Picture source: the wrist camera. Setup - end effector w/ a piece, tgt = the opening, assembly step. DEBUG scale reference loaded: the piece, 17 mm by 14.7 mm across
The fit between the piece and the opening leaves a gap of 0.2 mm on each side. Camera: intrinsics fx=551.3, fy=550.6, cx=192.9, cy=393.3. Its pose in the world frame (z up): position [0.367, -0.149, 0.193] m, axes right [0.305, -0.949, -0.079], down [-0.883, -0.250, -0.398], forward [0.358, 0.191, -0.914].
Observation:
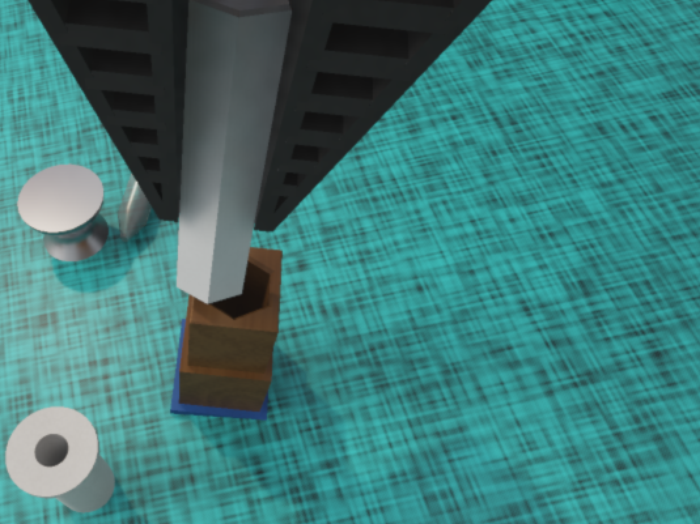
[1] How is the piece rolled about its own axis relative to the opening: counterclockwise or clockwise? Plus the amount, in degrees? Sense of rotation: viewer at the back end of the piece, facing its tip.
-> 0 deg
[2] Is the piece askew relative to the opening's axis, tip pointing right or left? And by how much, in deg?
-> 0 deg
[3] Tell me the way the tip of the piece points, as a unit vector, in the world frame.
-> [-0.23, 0.07, -0.97]
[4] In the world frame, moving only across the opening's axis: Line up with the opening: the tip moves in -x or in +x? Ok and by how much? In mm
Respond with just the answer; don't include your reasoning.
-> +x, 1.9 mm
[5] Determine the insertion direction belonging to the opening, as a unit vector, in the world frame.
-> [-0.02, 0.11, -0.99]
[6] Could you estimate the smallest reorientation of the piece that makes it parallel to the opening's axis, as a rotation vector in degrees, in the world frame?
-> [2, -12, -1]
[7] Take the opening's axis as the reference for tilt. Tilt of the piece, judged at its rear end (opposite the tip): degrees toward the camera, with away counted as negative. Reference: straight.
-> -12°
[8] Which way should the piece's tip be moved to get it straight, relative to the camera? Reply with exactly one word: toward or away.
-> away
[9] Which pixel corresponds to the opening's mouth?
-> [237, 284]
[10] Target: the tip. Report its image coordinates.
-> [210, 279]
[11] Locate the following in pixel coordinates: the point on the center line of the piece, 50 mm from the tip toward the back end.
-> [236, 41]
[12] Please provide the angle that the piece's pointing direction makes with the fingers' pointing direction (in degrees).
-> 14 deg
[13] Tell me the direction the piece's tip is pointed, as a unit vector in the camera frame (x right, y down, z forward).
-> [-0.06, 0.57, 0.82]
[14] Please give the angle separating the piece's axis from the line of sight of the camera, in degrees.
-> 47 deg
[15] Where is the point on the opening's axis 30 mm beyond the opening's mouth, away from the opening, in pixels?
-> [254, 191]
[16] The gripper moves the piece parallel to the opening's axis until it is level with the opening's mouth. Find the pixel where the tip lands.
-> [209, 283]
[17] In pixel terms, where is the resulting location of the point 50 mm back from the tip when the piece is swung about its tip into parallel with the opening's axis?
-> [229, 81]
